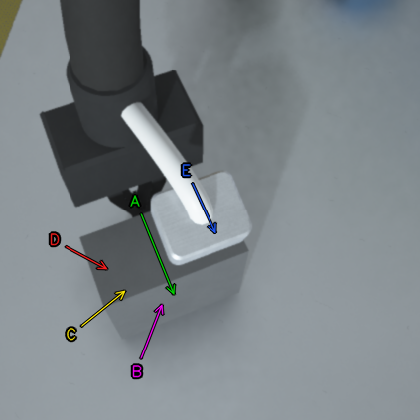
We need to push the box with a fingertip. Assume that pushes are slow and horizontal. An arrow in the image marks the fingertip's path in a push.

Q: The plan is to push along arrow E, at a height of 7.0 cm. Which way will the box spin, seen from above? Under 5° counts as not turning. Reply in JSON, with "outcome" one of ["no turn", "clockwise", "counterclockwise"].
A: {"outcome": "clockwise"}
